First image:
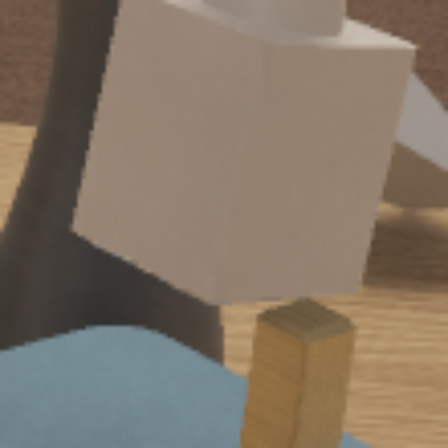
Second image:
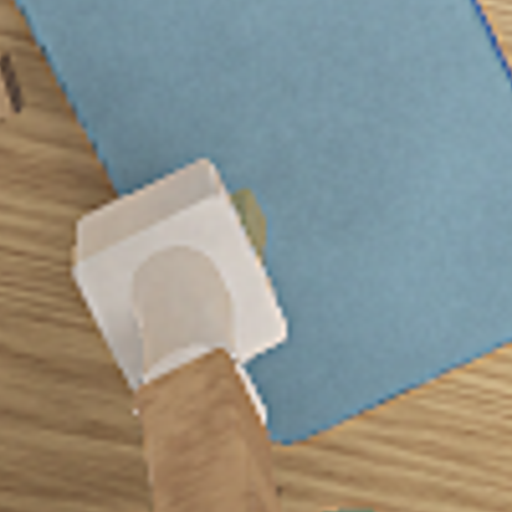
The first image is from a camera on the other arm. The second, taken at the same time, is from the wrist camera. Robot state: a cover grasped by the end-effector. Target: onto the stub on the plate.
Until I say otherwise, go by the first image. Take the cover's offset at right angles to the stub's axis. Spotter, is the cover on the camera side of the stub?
No
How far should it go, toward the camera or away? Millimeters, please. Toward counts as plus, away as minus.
+2.8 mm
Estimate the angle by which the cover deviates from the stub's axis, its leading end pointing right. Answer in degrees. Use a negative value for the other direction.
-5
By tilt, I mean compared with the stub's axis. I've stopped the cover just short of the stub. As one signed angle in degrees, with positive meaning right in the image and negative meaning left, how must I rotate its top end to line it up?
-5°
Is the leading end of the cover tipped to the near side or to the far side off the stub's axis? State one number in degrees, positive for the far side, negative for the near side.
-6
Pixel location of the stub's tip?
(308, 313)
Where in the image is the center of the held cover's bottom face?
(214, 262)
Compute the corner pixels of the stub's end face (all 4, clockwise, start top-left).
(266, 308), (307, 297), (350, 318), (309, 330)
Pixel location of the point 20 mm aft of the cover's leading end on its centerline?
(266, 33)
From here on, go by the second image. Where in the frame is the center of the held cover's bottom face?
(173, 253)
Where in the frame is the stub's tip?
(228, 292)
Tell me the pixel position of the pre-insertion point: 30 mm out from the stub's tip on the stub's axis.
(216, 387)
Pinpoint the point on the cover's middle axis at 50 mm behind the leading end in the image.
(196, 387)
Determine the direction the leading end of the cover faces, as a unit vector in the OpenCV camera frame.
[-0.13, -0.09, 0.99]
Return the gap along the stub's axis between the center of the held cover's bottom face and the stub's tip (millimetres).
2.2 mm
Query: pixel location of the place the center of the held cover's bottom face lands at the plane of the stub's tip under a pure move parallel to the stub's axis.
(174, 248)
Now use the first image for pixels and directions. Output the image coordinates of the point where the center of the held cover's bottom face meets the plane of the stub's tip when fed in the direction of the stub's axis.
(211, 286)
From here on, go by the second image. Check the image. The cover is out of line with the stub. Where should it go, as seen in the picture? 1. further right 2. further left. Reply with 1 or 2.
1
